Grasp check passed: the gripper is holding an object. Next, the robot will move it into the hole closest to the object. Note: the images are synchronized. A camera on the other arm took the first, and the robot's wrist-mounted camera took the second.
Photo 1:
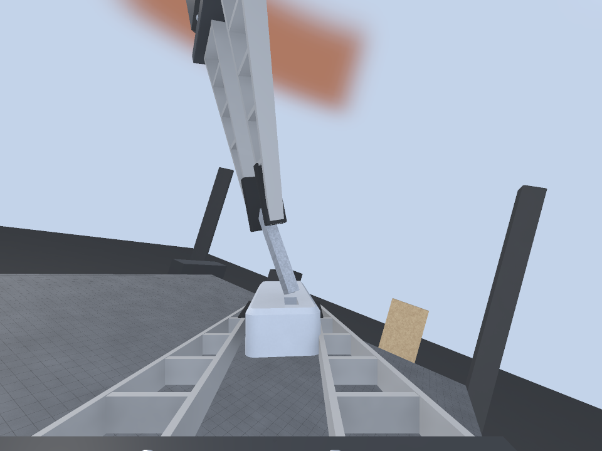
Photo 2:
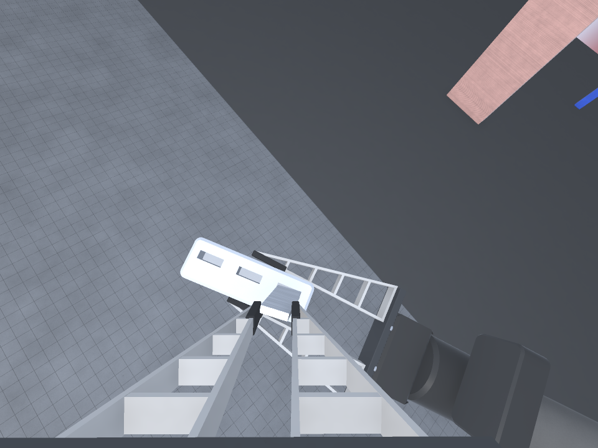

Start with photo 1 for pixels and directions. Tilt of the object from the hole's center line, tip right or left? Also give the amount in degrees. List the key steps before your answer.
Tip at [291, 292]
30 mm back along its center line: [272, 236]
If it were straight, that would be at [291, 232]
The difference has a component of 19.3 px left
At about 1.95 px/mm, that's 19.3 / 1.95 = 9.9 mm
Its back end leans asin(9.9 / 30) = 19° that way, so its tip points right
Answer: 19° right
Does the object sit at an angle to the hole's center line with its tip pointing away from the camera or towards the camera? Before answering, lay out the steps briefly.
If it were straight, the object would be seen about 81° from end-on
It's seen about 89° from end-on
Its back end leans 89 - 81 = 8° away from the camera, so its tip points towards the camera
Answer: towards
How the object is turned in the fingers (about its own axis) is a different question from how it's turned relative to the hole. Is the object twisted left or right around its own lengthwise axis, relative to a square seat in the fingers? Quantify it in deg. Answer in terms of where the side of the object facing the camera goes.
13° left
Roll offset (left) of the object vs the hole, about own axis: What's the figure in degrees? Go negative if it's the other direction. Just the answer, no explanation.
-8
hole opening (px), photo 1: [291, 300]
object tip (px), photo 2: [288, 291]
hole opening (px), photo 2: [288, 291]
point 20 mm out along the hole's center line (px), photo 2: [289, 292]
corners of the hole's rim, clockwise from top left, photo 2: [278, 282], [301, 292], [298, 300], [274, 290]
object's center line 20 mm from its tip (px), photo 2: [282, 300]
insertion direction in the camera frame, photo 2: [-0.09, 0.18, 0.98]
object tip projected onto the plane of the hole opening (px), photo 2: [288, 291]
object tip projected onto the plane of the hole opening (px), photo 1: [291, 300]
